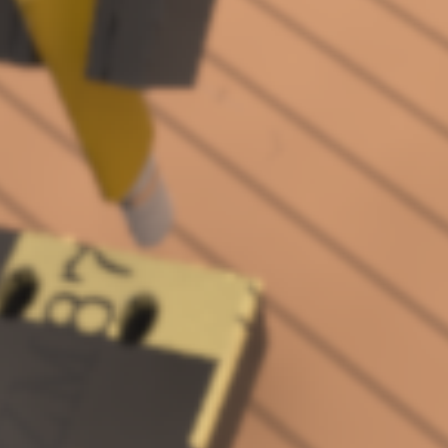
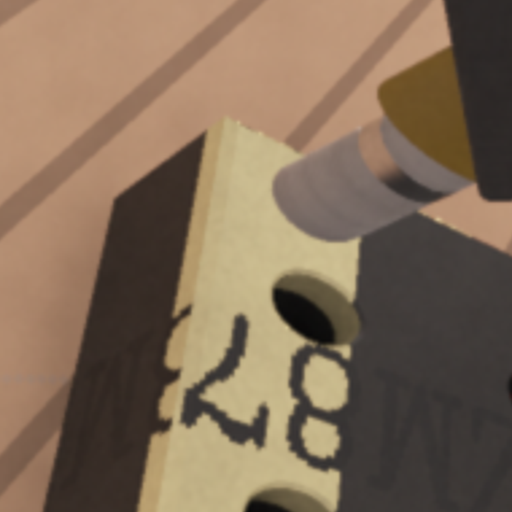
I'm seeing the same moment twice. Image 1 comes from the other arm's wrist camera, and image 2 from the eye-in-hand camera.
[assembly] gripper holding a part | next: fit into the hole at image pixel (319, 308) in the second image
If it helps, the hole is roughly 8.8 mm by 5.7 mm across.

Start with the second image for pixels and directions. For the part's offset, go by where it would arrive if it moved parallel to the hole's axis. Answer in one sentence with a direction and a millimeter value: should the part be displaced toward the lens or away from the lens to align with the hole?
It should be displaced 5.2 mm away from the lens.
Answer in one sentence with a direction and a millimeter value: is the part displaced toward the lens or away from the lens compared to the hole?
It is displaced 5.2 mm toward the lens.
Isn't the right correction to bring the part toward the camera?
No
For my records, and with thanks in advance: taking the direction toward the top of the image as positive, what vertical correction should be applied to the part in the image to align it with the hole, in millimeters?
-6.9 mm
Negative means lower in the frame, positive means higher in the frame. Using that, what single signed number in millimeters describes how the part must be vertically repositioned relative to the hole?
-6.9 mm
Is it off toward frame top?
Yes
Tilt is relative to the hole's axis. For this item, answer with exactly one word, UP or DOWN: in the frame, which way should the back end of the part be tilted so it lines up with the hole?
UP
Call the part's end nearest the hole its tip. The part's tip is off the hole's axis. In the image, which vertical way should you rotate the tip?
Down
